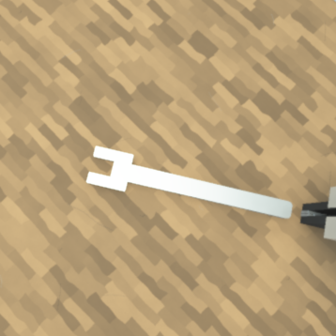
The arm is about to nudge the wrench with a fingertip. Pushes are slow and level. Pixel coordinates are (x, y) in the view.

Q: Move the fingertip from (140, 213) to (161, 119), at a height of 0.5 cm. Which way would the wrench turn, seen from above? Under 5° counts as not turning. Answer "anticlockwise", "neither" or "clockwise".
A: clockwise
